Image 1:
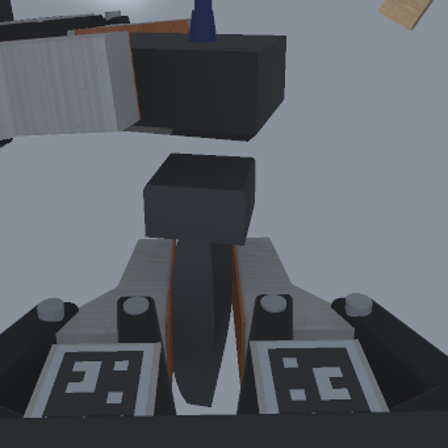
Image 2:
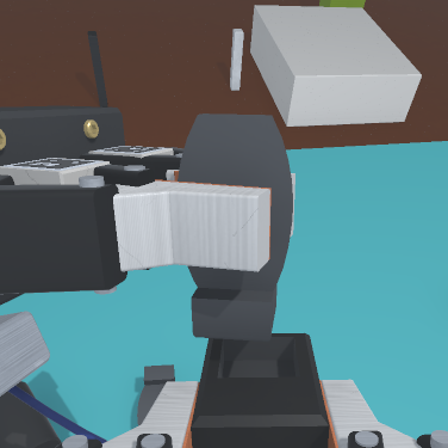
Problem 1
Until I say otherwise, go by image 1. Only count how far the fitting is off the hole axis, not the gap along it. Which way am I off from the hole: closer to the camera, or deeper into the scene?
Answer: Closer to the camera.
